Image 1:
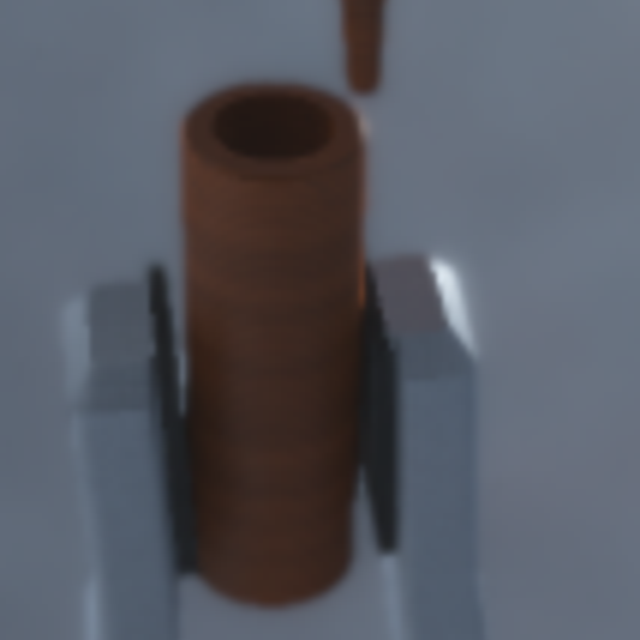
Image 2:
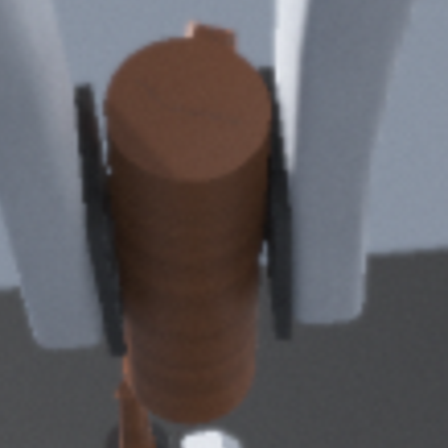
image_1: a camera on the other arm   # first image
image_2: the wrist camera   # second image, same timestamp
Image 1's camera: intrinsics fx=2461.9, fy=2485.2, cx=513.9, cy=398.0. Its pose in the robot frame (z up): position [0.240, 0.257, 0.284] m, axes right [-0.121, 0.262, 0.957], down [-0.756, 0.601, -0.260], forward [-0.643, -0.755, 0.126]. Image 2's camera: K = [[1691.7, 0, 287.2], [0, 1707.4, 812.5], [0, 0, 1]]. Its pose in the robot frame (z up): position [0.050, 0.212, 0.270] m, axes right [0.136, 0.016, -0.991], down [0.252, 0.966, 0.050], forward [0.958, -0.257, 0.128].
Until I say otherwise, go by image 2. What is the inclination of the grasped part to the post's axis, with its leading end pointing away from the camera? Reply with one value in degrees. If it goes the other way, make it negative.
0
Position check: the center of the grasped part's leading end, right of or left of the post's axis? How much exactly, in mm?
right, 5 mm
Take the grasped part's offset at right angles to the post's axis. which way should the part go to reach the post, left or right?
left
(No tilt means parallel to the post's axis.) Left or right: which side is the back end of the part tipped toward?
Right
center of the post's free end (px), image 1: (363, 87)
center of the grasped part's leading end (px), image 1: (274, 126)
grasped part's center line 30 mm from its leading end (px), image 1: (272, 547)
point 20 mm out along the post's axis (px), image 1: (364, 385)
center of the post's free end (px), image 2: (129, 389)
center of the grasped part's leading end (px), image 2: (189, 366)
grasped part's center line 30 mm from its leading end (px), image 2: (187, 112)
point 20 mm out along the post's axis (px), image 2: (110, 242)
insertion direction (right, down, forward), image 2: [-0.02, 0.26, 0.97]
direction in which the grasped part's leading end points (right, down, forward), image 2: [-0.05, 0.26, 0.96]
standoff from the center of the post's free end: 2 mm
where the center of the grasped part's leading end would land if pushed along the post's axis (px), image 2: (190, 381)
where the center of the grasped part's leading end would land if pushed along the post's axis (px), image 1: (272, 90)
